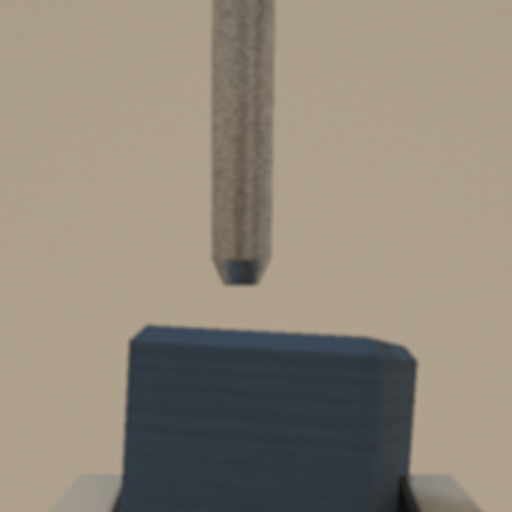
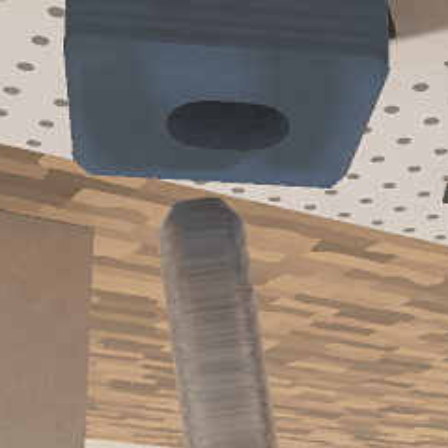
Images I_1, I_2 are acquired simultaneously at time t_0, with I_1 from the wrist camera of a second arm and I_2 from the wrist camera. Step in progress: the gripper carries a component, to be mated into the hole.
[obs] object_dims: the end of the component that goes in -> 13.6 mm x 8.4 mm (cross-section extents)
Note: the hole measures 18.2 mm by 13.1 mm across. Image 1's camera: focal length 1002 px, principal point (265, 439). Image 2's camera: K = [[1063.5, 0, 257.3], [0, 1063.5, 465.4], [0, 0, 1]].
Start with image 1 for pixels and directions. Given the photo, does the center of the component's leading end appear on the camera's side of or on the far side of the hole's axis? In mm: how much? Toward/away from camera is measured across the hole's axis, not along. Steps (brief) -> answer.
Image 1: leading end at (241, 284), hole at (297, 336)
Image 2: leading end at (197, 205), hole at (227, 126)
Let g be the gap along the axis, d the offset away from image 1's camera, and s the offset to the right in image 1
s ≈ -9.0 mm
In image 1 it looks 7.4 mm out along the axis: 1.0 g - 0.03 d = 7.4
In image 2 it looks -4.6 mm across the axis (right is positive): -0.99 d - 0.17 s = -4.6
Solving: g = 7.6 mm, d = 6.2 mm
Answer: far side, 6.2 mm
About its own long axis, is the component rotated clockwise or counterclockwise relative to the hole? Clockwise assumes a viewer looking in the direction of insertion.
counterclockwise
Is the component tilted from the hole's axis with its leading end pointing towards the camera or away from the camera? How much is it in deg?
away, 8°
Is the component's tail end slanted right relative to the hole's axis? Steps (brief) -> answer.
Leading end at (241, 284)
30 mm back along its center line: (243, 79)
If it were straight, that would be at (253, 85)
The difference has a component of 9.3 px left
At about 6.69 px/mm, that's 9.3 / 6.69 = 1.4 mm
Its tail end leans asin(1.4 / 30) = 3° that way, so its leading end points right
Answer: no
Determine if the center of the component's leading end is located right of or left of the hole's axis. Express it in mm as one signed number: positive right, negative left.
-9.0
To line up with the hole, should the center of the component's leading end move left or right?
right
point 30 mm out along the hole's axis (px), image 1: (311, 130)
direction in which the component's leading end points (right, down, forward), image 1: [-0.01, 0.98, 0.21]
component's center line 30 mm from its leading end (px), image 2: (223, 393)
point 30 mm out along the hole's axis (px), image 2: (227, 321)
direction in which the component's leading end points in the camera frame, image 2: [-0.14, -0.97, 0.19]
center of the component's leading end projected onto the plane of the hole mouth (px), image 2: (198, 160)
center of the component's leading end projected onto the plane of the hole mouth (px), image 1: (238, 334)
